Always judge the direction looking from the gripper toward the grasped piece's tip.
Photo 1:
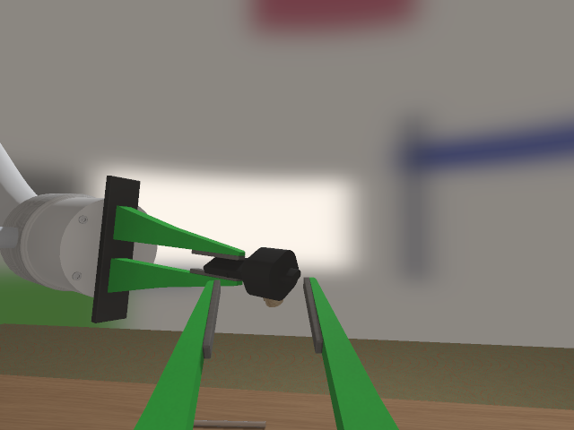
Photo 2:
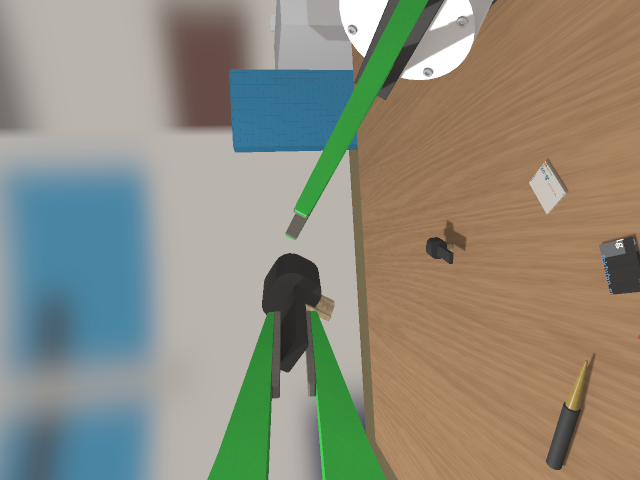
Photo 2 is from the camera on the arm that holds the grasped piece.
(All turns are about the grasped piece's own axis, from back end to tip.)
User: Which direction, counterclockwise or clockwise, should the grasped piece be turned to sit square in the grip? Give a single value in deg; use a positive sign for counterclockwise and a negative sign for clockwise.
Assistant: +31.0
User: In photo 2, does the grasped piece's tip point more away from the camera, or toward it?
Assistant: away
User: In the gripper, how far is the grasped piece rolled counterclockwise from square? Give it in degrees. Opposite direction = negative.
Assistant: -31.0
